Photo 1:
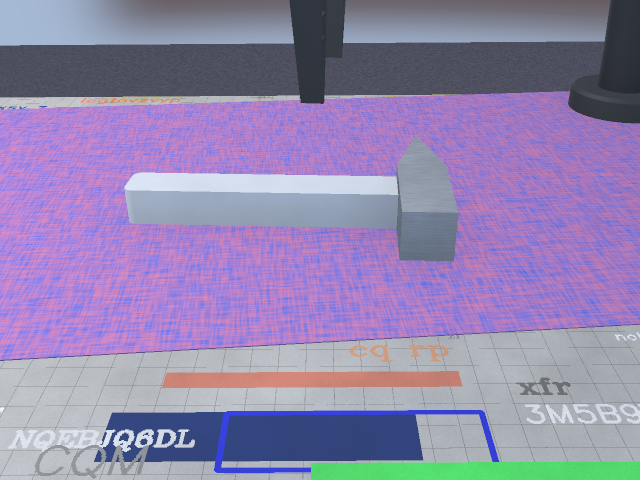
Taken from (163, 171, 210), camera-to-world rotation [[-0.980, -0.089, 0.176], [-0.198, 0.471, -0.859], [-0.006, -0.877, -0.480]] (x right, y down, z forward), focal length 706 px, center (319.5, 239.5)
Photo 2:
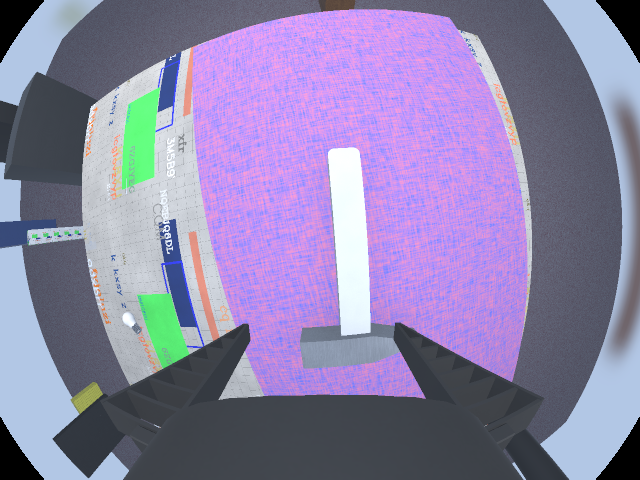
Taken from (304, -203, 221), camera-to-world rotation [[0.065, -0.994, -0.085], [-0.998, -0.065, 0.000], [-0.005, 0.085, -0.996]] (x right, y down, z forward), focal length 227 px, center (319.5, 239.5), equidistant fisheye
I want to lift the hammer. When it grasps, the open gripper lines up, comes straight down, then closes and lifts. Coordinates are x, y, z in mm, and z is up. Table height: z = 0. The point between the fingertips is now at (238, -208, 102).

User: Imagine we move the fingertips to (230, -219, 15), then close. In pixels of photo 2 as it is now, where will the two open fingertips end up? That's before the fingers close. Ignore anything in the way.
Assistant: (286, 299) and (376, 298)

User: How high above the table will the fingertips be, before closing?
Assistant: 15 mm

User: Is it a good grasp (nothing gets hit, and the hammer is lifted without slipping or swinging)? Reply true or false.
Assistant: false

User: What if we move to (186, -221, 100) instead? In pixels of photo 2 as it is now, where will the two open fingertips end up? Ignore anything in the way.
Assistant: (273, 394) and (396, 391)

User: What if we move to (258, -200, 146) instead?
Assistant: (201, 335) and (416, 338)

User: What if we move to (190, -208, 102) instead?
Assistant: (254, 390) and (380, 390)

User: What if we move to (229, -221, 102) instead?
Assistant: (271, 347) and (411, 342)

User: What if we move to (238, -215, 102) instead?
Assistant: (260, 333) and (404, 330)

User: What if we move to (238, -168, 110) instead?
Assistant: (187, 326) and (329, 336)

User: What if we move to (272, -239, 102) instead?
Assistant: (303, 283) and (448, 278)

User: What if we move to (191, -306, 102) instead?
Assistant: (394, 393) and (489, 371)
